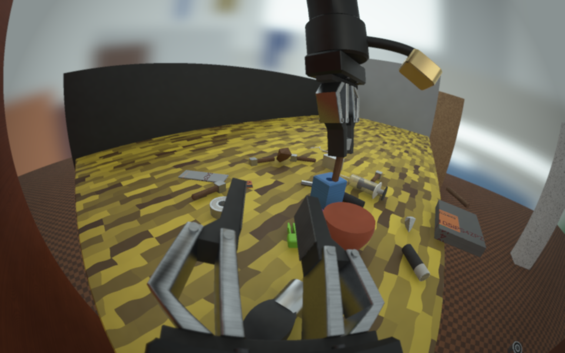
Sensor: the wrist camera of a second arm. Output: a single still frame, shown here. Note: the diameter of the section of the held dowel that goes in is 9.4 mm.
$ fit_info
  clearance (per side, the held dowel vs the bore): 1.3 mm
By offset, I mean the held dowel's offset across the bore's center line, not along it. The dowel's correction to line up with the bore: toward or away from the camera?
Away
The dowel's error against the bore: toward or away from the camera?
Toward
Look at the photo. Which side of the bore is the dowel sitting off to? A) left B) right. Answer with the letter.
B
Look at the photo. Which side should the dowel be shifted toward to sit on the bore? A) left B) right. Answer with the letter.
A
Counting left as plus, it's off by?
-6.3 mm
